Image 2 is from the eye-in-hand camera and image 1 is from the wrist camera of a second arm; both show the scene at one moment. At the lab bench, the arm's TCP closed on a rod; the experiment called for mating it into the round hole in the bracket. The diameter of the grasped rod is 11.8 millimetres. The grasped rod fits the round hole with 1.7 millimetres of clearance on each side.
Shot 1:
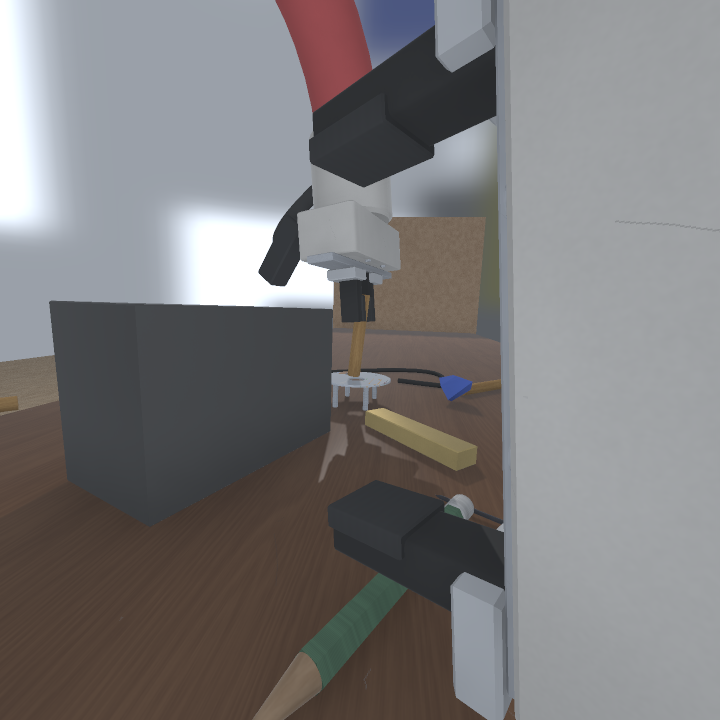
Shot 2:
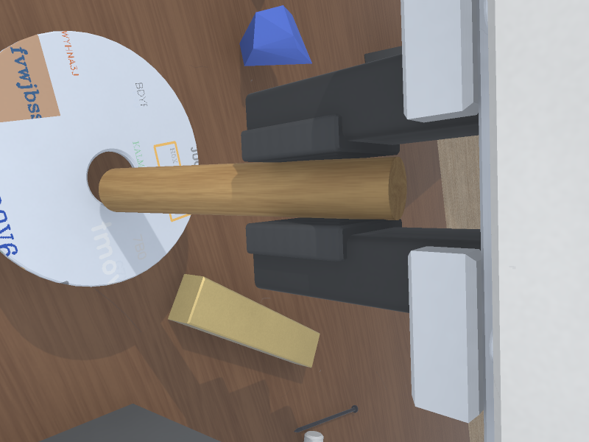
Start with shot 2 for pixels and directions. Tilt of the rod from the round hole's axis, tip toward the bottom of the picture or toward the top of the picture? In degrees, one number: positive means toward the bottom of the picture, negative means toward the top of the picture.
-1
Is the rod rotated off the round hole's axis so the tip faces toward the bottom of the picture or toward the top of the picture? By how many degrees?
Up, 1°
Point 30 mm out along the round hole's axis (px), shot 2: [187, 174]
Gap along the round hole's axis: 3.9 mm
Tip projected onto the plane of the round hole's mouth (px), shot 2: [109, 190]
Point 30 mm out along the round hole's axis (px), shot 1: [357, 348]
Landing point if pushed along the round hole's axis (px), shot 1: [353, 379]
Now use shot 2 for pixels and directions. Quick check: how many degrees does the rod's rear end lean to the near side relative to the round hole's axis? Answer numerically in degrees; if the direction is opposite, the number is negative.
-6
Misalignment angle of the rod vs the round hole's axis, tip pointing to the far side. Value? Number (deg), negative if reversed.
-6
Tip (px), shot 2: [117, 190]
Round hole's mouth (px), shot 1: [356, 378]
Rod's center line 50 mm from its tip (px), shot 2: [275, 189]
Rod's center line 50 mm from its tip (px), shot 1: [360, 323]
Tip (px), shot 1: [353, 375]
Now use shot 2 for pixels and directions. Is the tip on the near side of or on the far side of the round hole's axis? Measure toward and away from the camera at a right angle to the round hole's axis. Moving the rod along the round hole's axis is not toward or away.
Near side
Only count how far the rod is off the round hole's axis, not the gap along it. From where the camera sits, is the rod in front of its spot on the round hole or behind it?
in front
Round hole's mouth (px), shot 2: [115, 178]
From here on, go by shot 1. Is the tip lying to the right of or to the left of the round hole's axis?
Left
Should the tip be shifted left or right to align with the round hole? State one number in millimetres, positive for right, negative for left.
3.2
